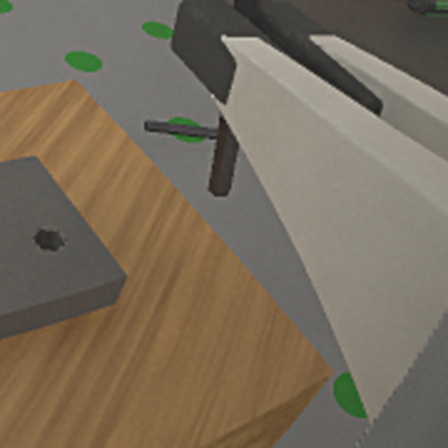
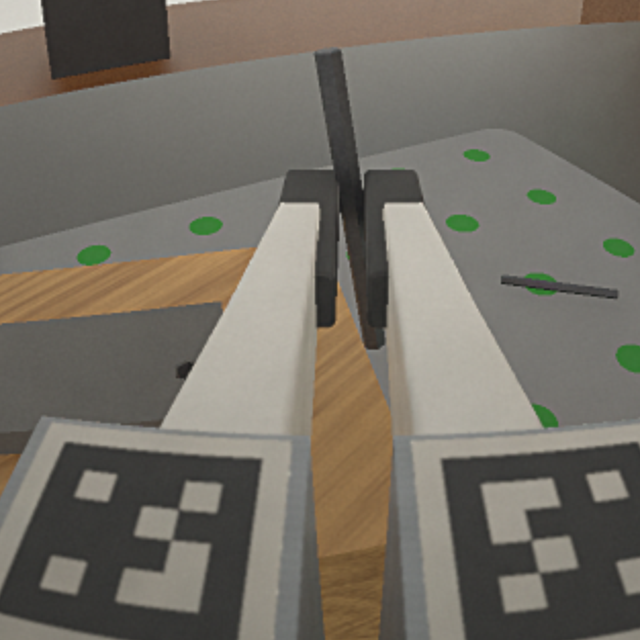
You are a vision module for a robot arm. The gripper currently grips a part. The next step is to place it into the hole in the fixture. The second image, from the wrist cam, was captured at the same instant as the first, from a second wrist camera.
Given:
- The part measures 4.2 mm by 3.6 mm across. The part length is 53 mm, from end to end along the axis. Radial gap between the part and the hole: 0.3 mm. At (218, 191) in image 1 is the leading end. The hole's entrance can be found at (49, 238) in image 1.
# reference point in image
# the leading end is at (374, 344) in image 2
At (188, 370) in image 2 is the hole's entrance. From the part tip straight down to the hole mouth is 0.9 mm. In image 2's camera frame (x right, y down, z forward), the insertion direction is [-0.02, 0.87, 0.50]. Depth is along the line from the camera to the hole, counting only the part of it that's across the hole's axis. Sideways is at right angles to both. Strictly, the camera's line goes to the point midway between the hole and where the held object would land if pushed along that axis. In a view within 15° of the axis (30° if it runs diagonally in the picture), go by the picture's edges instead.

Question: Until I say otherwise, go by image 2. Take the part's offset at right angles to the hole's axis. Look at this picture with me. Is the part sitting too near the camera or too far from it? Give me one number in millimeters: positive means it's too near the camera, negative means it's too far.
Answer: -3.0 mm
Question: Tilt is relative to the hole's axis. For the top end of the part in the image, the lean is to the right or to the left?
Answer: left
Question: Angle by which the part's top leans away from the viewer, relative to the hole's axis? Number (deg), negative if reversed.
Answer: 6.4
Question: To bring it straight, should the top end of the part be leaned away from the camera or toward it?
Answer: Lean it 6.4 degrees toward the camera.
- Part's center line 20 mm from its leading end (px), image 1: (236, 86)
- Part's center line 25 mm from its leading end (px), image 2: (355, 222)
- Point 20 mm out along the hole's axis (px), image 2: (171, 280)
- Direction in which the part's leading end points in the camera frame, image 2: [0.14, 0.90, 0.41]
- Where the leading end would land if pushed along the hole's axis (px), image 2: (374, 347)
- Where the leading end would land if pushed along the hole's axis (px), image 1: (217, 195)
